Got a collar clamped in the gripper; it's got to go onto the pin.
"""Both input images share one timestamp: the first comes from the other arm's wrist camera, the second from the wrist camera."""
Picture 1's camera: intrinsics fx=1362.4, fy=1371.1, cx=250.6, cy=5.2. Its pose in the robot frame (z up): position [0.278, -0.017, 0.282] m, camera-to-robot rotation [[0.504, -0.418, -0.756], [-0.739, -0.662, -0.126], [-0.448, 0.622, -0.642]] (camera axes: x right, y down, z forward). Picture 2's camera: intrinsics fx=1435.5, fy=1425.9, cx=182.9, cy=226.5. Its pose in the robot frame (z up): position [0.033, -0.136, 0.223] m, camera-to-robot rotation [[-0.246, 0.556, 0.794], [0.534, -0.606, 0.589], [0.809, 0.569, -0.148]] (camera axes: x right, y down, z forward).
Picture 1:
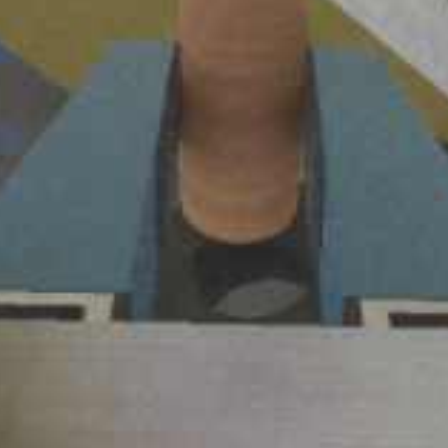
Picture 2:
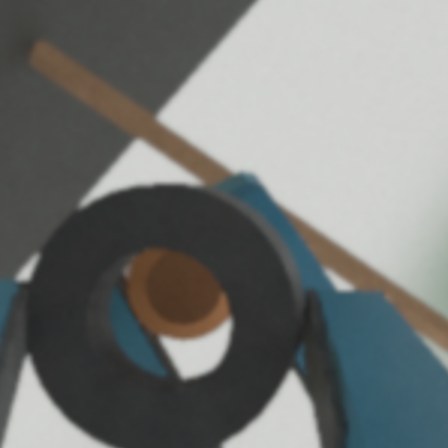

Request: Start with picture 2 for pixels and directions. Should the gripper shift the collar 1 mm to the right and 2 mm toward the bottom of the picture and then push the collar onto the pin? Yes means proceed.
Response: No. That move goes the wrong way. Swing the collar's back end 10 deg to the right, pivoting on its leading end. Move the collar 1 mm to the right and 2 mm toward the top of the picture. Then guide it straight on.
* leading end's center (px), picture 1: x=254, y=265
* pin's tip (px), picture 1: x=239, y=216
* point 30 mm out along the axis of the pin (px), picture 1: x=234, y=406
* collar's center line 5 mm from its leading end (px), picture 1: x=260, y=296
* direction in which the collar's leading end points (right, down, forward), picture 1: [-0.13, -0.78, -0.61]
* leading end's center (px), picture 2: x=175, y=310
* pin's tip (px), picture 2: x=184, y=287
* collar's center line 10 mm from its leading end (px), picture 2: x=158, y=320
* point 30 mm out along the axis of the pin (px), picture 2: x=187, y=313
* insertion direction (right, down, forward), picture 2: [-0.01, -0.04, 1.00]
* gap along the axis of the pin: 6 mm
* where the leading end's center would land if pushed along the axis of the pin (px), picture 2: x=175, y=305
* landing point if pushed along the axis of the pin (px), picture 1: x=255, y=225
